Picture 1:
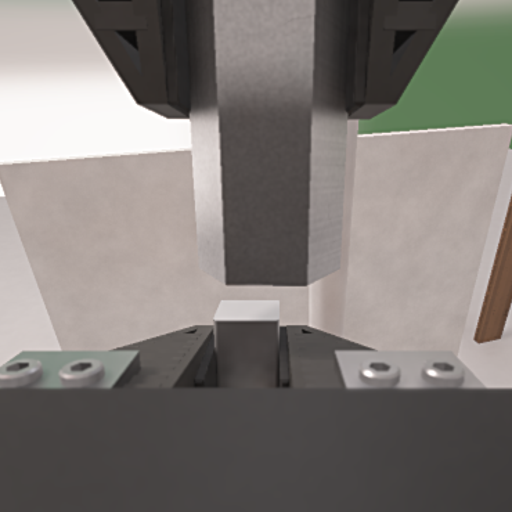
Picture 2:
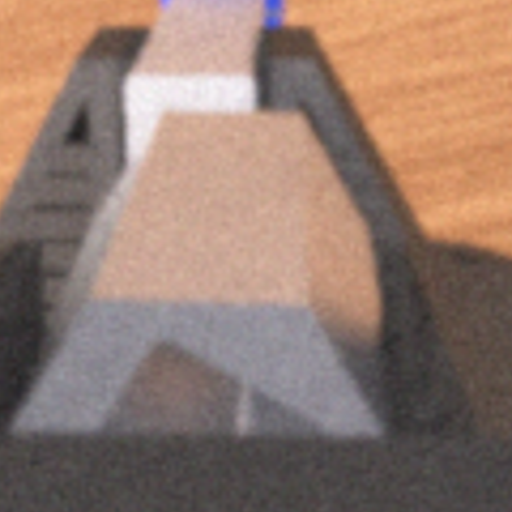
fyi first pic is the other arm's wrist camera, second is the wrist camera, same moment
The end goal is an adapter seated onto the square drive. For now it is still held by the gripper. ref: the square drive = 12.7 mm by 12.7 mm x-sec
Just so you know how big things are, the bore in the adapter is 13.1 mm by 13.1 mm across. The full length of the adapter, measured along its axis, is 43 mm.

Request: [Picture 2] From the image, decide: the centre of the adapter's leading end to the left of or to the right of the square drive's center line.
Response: Right
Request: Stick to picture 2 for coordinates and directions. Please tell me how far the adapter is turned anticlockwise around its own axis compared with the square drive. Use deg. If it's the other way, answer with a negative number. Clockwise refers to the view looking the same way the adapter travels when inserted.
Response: -31.3
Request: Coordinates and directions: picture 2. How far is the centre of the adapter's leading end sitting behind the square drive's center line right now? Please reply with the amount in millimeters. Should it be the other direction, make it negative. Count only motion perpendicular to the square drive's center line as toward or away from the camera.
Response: 4.7
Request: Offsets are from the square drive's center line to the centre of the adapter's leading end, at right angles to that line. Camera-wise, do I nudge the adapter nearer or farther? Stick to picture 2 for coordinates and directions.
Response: nearer
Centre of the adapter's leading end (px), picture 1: (269, 269)
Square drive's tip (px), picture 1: (248, 309)
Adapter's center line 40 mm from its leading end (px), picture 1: (267, 13)
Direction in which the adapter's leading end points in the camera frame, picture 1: [0.00, 0.95, 0.31]
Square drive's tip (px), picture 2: (190, 137)
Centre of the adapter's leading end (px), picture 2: (230, 224)
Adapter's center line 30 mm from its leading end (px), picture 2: (210, 370)
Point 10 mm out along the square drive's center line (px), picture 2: (182, 167)
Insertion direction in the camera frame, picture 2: [0.03, -0.31, 0.95]
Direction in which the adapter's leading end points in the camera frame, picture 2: [0.03, -0.31, 0.95]
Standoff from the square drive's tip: 9.6 mm
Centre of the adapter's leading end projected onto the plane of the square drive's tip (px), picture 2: (234, 191)
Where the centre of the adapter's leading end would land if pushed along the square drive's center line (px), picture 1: (269, 319)
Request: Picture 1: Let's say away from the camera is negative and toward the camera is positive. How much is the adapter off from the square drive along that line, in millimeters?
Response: +5.9 mm
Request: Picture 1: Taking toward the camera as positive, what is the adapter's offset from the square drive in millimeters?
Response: 5.9 mm
